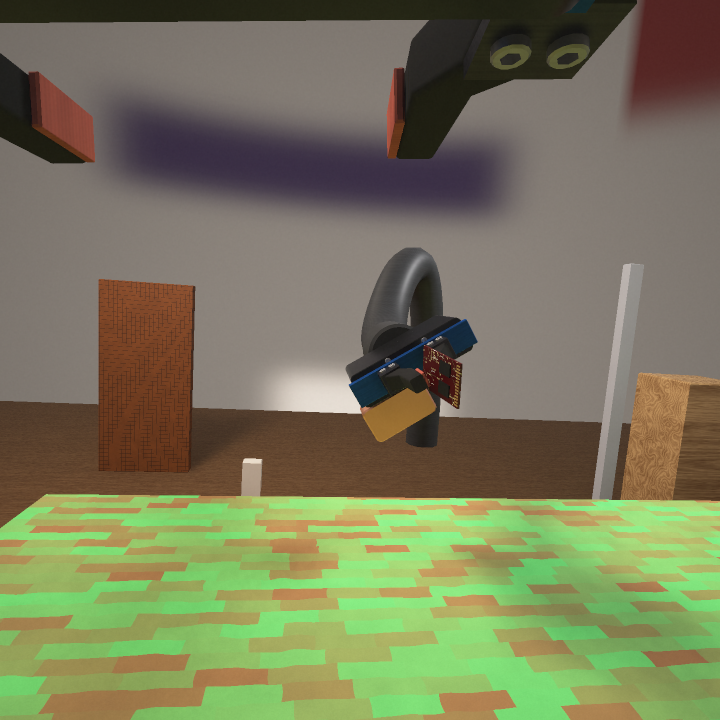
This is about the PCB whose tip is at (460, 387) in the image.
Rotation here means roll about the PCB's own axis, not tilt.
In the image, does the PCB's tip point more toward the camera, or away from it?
toward
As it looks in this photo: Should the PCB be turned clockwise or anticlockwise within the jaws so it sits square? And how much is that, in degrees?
28° anticlockwise
